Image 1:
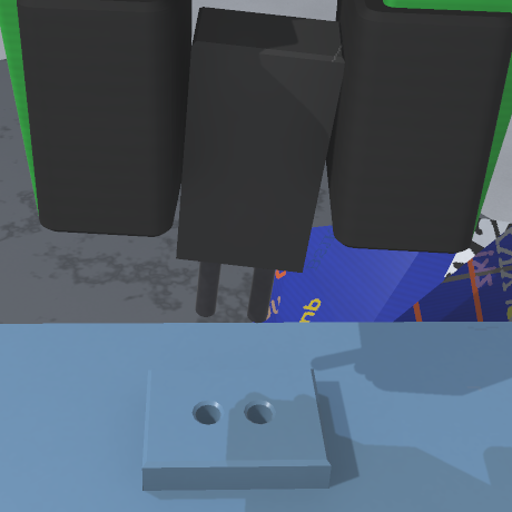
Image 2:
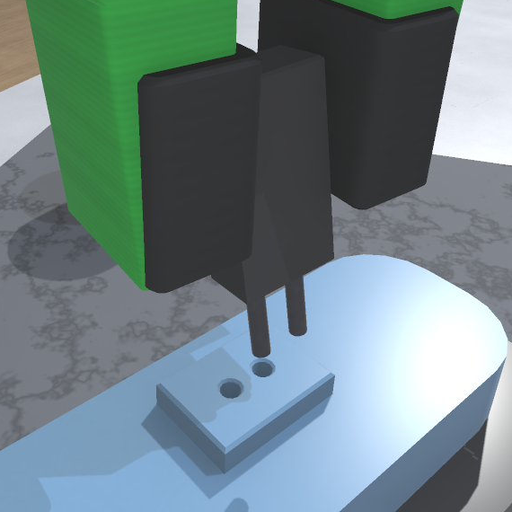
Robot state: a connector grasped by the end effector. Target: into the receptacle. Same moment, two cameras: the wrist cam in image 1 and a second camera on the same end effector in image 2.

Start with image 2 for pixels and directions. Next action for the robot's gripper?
Swing the connector's back end 8° right and 3° to the near side, pivoting on its tip. Roll it 6° counterclockwise, as seen from its back end. Move the connector 3 mm left and 3 mm to the far side. Then slide it straight in.
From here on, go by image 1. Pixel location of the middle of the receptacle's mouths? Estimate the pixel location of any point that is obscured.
[234, 412]
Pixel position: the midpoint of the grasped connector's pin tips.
[231, 312]
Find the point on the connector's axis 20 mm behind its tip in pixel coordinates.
[253, 148]
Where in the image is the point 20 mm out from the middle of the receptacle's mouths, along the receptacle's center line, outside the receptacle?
[241, 246]
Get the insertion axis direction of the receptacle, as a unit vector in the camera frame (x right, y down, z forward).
[-0.02, 0.87, 0.49]
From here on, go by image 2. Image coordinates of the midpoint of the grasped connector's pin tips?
[280, 340]
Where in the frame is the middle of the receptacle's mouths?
[246, 377]
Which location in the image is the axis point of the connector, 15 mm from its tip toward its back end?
[268, 220]
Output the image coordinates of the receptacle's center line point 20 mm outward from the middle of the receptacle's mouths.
[253, 238]
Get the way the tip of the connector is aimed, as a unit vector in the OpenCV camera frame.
[0.11, 0.90, 0.43]
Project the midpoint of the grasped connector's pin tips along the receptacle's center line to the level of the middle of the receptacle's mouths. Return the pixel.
[275, 399]
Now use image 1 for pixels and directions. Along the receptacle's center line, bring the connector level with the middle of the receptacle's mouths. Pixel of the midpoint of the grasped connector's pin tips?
[228, 379]
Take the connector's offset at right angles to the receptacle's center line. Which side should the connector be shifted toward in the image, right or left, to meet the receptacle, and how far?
Right, 1 mm
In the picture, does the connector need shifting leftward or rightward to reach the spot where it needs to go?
It needs shifting rightward.
